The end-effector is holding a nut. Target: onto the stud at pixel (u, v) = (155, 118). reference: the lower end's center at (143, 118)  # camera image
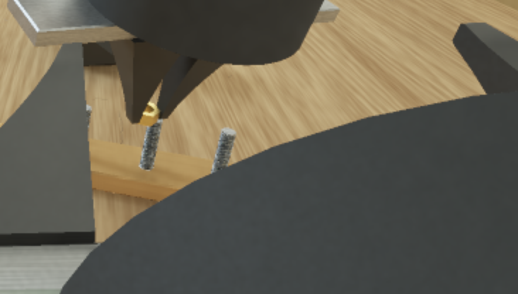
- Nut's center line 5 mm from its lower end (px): (146, 108)
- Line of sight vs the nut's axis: 58°
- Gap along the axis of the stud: 4.5 mm
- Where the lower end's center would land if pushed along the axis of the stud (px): (141, 128)

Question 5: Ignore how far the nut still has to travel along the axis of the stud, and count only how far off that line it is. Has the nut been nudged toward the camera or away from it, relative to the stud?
Toward it

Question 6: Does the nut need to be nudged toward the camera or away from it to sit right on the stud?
Away from it

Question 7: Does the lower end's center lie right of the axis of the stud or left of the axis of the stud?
Left

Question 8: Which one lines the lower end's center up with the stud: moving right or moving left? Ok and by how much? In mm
4.8 mm right

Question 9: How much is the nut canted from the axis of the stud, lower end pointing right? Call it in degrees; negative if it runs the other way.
-4
